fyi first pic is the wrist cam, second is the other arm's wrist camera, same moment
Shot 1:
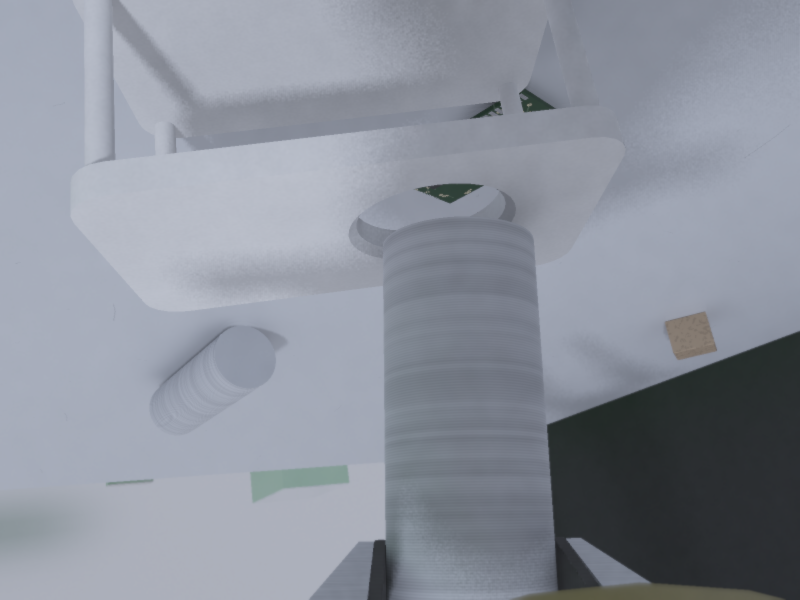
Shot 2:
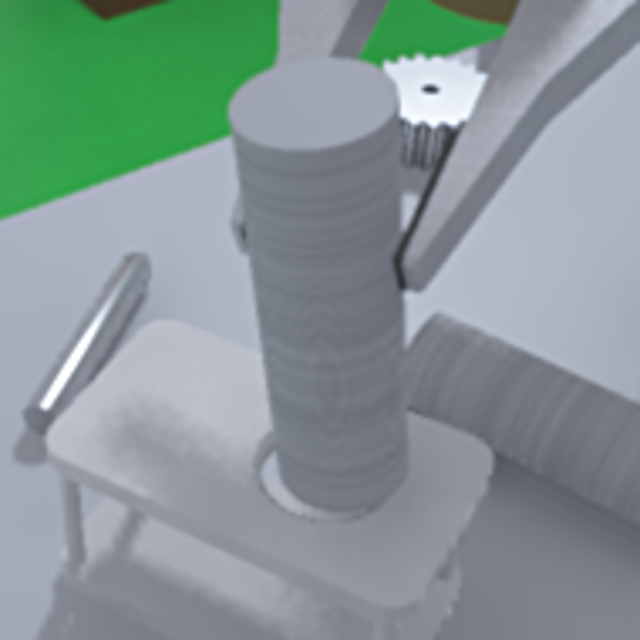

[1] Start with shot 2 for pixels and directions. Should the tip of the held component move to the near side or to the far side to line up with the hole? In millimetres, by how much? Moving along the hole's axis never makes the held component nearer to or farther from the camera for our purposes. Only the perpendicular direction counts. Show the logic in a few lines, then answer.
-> Shot 2: tip at [342, 462], hole at [325, 466]
Shot 1: tip at [457, 245], hole at [432, 225]
Let g be the gap along the axis, d the offset away from shot 2's camera, and s the offset to the right in shot 2
s ≈ 3.9 mm
In shot 2 it looks 1.4 mm out along the axis: 0.67 g + 0.74 d - 0.01 s = 1.4
In shot 1 it looks 4.8 mm out along the axis: 0.91 g - 0.41 d - 0.09 s = 4.8
Solving: g = 4.6 mm, d = -2.3 mm
=> 2.3 mm to the far side

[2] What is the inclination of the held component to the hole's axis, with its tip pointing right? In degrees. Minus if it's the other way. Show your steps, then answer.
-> Tip at [342, 462]
50 mm back along its center line: [329, 298]
If it were straight, that would be at [364, 298]
The difference has a component of 35.3 px left
At about 4.96 px/mm, that's 35.3 / 4.96 = 7.1 mm
Its back end leans asin(7.1 / 50) = 8° that way, so its tip points right
=> 8

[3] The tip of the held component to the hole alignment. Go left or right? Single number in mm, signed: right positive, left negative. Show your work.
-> Tip at [342, 462], hole at [325, 466]
Gap along the axis ≈ 4.7 mm
Pushed straight in, it lands at [340, 475]
Its miss has a component of 16.8 px right
Scale that way ≈ 4.28 px/mm
Offset = 16.8 / 4.28 = 3.9 mm
=> -3.9
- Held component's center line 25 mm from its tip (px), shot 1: [462, 367]
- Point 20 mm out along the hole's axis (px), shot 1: [448, 318]
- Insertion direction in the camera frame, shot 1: [-0.14, -0.93, 0.34]
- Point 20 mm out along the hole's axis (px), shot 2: [332, 407]
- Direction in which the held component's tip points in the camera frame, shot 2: [0.17, 0.70, 0.69]
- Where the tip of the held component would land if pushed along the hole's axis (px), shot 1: [453, 224]
